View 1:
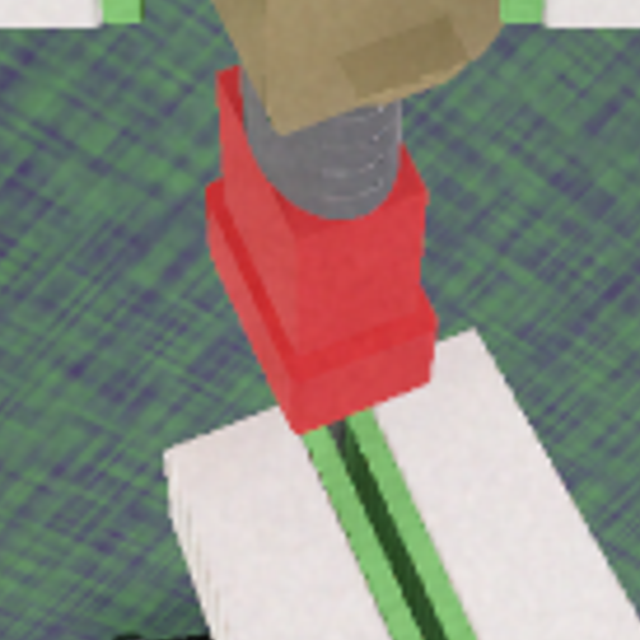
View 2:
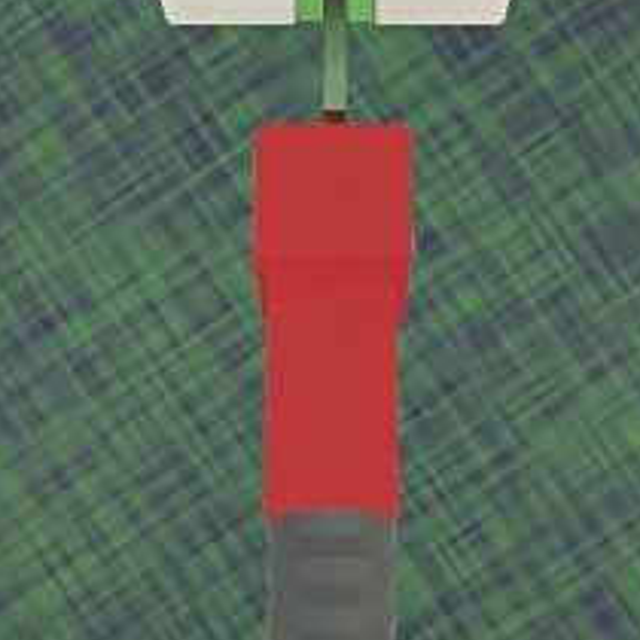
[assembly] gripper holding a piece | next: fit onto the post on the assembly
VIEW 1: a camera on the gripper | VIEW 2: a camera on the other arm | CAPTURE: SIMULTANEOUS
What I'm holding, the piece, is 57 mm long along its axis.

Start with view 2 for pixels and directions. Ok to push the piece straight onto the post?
Yes. It's lined up and straight, so push it straight on.
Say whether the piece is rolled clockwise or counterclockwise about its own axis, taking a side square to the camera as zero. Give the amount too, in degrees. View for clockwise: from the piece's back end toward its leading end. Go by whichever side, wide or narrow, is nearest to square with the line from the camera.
0°
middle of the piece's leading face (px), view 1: (319, 315)
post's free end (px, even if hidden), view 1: (316, 332)
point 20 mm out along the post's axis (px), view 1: (316, 183)
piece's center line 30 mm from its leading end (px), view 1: (321, 67)
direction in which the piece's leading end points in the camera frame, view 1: [0.00, 0.38, 0.92]
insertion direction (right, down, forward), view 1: [0.00, 0.38, 0.92]
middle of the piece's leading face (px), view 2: (333, 167)
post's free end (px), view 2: (335, 129)
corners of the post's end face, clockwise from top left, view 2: (324, 109), (346, 109), (345, 148), (324, 148)
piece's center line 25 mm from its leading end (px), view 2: (331, 555)
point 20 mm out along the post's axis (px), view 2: (335, 427)
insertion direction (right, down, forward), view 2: [0.00, -0.94, 0.34]
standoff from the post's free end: 2.8 mm
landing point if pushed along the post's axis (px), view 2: (333, 128)
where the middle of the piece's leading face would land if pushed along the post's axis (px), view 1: (319, 333)
